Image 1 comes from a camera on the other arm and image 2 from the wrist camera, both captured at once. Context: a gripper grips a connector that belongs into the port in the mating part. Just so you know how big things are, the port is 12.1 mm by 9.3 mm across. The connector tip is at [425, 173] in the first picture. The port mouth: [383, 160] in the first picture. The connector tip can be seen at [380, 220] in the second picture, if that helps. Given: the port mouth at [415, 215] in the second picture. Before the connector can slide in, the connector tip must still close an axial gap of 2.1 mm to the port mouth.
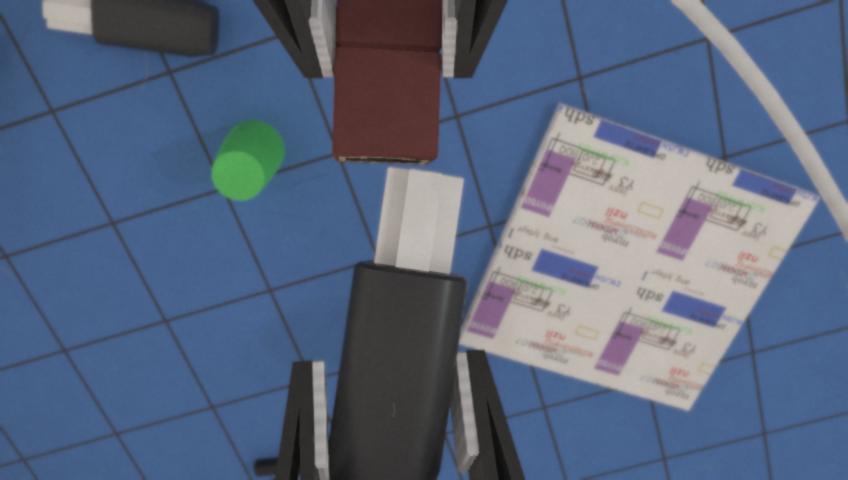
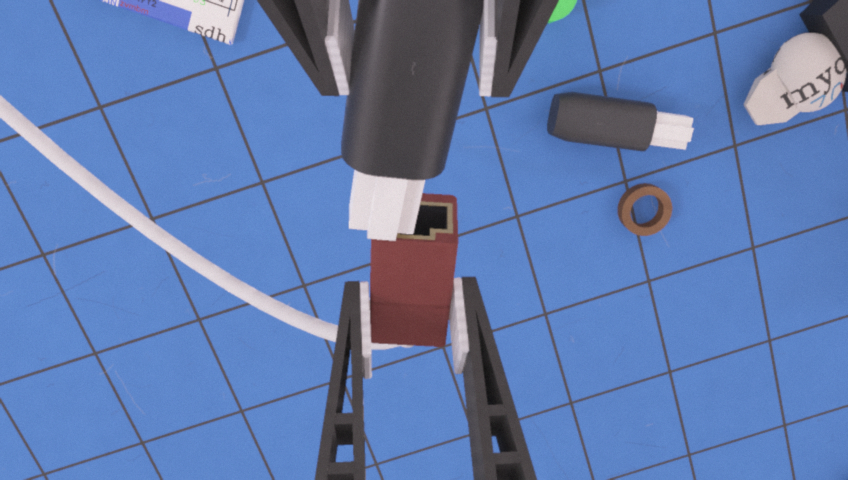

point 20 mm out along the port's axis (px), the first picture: [379, 284]
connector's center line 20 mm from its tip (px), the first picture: [407, 300]
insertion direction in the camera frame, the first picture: [0.03, -1.00, -0.04]
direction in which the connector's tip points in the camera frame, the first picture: [0.14, -0.99, -0.01]
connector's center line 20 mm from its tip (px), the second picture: [397, 129]
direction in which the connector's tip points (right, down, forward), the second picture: [-0.18, 0.73, 0.66]
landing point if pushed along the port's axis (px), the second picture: [380, 229]
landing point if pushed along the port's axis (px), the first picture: [426, 160]

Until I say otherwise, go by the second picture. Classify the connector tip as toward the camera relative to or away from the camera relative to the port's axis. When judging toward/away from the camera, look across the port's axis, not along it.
toward

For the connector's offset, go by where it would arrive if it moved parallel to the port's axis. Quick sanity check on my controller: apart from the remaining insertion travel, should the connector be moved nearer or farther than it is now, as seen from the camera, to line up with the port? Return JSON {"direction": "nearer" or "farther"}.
{"direction": "farther"}

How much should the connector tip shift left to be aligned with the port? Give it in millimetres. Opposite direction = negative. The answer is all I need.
-6.5

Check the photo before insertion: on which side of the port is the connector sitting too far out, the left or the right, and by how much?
The left, 6.5 mm

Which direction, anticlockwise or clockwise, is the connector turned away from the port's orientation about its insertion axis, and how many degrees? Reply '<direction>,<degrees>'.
anticlockwise,4.7

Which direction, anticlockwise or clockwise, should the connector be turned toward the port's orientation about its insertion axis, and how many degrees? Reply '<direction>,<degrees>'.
clockwise,4.7

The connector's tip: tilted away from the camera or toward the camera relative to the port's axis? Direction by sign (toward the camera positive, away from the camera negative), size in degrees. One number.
-1.1

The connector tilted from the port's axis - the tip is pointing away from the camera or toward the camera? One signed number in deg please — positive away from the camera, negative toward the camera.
1.1

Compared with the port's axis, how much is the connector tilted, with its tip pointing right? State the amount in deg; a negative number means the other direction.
-6.5

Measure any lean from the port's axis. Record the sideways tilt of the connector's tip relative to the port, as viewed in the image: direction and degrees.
Left, 6.5°

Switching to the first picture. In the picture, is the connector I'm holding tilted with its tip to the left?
No

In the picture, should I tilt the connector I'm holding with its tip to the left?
Yes
